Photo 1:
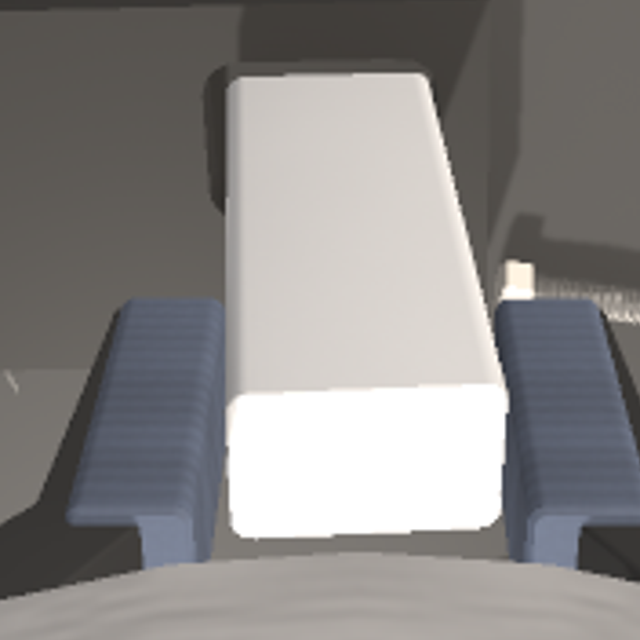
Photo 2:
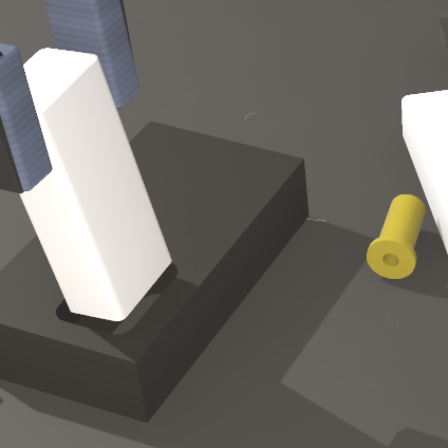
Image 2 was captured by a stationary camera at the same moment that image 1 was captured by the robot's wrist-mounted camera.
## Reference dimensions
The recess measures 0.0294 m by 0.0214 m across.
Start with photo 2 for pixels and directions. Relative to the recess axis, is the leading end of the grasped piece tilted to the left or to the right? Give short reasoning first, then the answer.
Leading end at (121, 284)
50 mm back along its center line: (57, 123)
If it were straight, that would be at (89, 120)
The difference has a component of 32.4 px to the left
At about 4.54 px/mm, that's 32.4 / 4.54 = 7.1 mm
Its back end leans asin(7.1 / 50) = 8° that way, so its leading end points to the right
Answer: right

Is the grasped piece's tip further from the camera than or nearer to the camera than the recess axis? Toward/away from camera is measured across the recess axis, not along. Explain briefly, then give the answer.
Photo 2: leading end at (121, 284), recess at (118, 290)
Photo 1: leading end at (328, 135), recess at (321, 142)
Let g be the gap along the axis, d the offset away from photo 2's camera, and s the offset to the right in photo 2
s ≈ 1.1 mm
In photo 2 it looks 1.4 mm out along the axis: 0.77 g + 0.64 d = 1.4
In photo 1 it looks 0.8 mm across the axis (right is positive): -0.72 d - 0.69 s = 0.8
Solving: g = 3.6 mm, d = -2.2 mm
Answer: nearer
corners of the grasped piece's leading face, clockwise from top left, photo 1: (226, 76), (429, 71), (425, 190), (232, 196)
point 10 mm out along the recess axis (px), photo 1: (319, 171)
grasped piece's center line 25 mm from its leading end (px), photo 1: (341, 242)
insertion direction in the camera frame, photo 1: [0.00, -0.43, 0.90]
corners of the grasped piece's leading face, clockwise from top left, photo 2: (121, 248), (175, 258), (122, 323), (66, 311)
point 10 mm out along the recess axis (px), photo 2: (112, 260)
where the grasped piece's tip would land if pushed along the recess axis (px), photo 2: (123, 295)
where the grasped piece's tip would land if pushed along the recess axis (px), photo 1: (329, 125)

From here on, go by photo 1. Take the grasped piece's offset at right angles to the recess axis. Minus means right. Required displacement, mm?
0.9 mm

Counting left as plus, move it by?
0.9 mm

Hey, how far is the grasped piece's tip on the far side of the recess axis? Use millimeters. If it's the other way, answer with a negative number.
-2.4

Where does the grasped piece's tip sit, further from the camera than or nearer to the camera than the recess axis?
nearer
